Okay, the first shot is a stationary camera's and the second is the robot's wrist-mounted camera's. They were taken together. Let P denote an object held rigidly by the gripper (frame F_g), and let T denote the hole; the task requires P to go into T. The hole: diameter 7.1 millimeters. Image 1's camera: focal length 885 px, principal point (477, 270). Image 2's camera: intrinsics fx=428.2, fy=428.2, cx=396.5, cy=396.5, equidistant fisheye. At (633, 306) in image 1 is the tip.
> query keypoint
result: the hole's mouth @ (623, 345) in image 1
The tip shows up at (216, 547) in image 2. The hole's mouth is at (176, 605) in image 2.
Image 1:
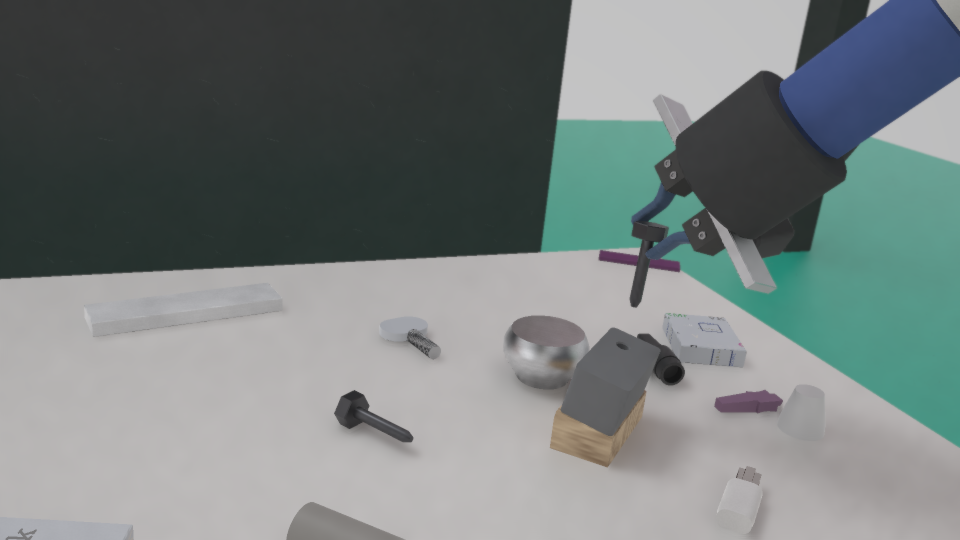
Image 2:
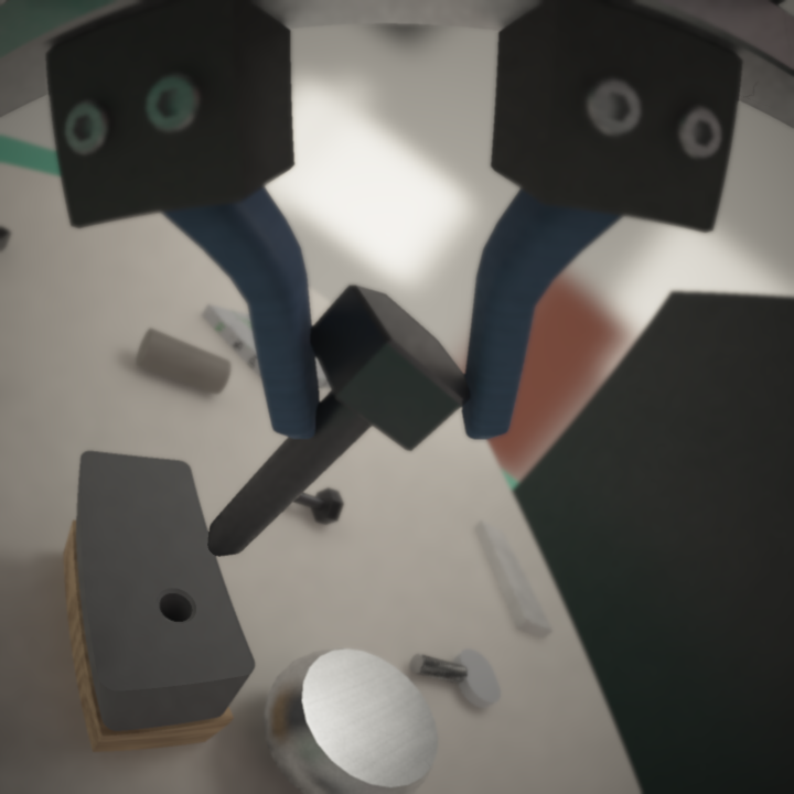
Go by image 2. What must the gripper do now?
Tilt the object's rear end 13.7 degrees left and 3.5 degrees away from the camera, pivoting on its tip. Move the object 3.7 mm left and 1.0 mm away from the camera. Then slide it straight in.

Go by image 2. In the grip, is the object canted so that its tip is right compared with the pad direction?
No
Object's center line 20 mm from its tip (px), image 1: (641, 272)
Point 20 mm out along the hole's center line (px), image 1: (634, 316)
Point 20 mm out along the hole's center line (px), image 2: (193, 548)
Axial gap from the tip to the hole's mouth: 23.7 mm
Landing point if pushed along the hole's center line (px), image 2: (191, 615)
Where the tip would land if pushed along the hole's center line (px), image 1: (620, 342)
